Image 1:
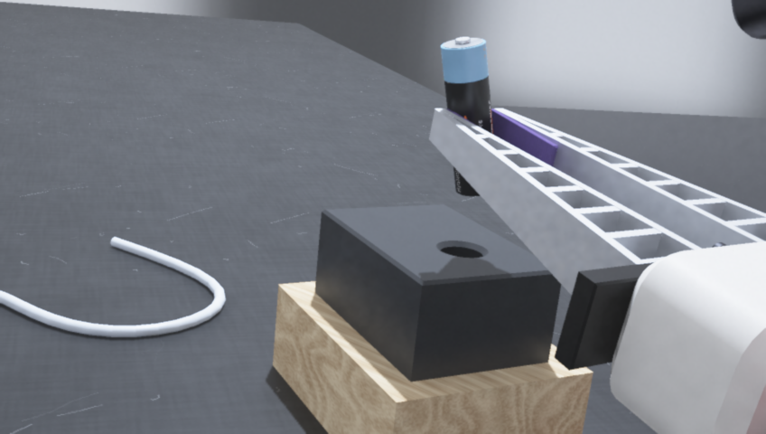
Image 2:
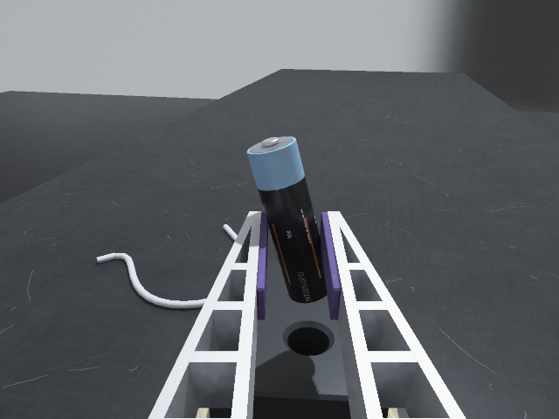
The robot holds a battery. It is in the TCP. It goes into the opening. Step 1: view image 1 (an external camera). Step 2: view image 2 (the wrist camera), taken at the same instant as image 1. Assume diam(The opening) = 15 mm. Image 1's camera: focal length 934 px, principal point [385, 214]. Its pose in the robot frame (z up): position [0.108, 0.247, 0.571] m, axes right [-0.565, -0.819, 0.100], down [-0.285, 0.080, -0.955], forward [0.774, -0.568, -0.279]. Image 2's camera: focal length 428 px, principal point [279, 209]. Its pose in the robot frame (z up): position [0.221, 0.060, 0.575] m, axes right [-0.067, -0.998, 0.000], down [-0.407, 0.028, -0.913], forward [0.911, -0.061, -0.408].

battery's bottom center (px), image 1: [476, 189]
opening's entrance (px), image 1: [462, 249]
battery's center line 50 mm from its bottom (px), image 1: [463, 42]
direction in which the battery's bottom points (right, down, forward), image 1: [0.13, 0.92, 0.38]
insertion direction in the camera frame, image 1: [-0.10, 0.96, 0.28]
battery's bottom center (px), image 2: [310, 290]
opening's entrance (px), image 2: [308, 337]
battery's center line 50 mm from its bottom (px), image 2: [270, 144]
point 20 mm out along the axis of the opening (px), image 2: [310, 290]
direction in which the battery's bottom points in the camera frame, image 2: [0.25, 0.89, 0.38]
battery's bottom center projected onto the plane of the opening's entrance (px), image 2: [308, 345]
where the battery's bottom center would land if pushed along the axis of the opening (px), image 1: [468, 252]

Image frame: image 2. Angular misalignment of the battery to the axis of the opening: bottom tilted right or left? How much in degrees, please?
right, 14°

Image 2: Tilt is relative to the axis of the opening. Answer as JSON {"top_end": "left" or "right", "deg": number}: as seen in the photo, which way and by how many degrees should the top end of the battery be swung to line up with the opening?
{"top_end": "right", "deg": 14}

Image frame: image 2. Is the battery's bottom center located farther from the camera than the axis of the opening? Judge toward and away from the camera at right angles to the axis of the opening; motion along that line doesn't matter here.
no

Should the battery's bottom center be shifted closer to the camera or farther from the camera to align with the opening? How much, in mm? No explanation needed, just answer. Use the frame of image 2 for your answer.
farther, 4.1 mm

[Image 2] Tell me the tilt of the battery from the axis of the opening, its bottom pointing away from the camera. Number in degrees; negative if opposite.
0
